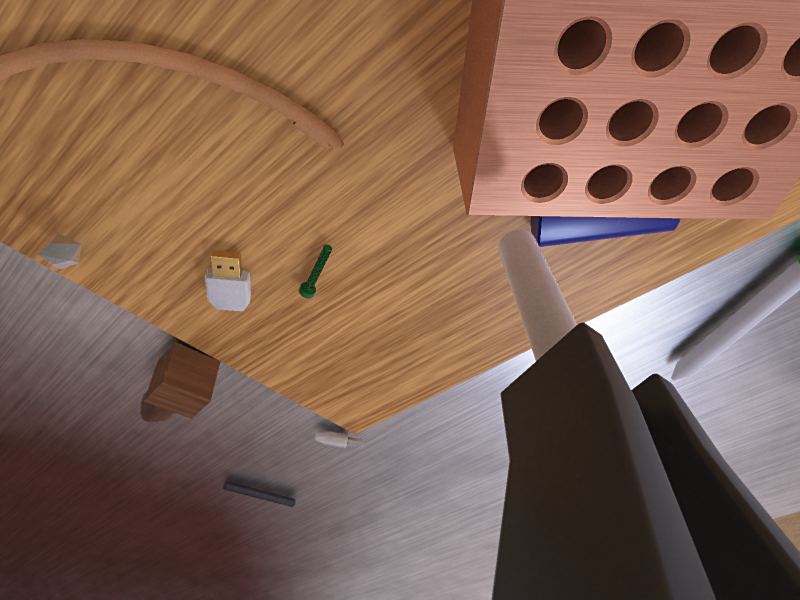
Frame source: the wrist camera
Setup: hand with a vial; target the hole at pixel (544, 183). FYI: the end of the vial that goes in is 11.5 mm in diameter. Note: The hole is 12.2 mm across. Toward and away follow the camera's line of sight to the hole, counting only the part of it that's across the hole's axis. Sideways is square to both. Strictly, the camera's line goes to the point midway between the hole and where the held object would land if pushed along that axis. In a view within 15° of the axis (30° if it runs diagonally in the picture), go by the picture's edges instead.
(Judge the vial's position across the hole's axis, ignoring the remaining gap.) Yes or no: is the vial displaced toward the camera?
No
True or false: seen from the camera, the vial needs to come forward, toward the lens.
True
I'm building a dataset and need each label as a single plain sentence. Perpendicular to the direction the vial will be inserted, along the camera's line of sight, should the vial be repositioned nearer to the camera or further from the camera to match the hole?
It should be repositioned nearer to the camera.
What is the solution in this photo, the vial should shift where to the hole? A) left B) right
B
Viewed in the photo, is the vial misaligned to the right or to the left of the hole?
Left
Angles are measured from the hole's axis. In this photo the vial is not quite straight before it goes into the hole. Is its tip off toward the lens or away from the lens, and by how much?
Away from the lens, 13°
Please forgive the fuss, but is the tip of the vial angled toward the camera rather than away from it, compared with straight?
No
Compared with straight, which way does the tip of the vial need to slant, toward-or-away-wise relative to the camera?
Toward the camera
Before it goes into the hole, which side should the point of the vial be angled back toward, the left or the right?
It should be angled back toward the right.
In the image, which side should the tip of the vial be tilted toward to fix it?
Right
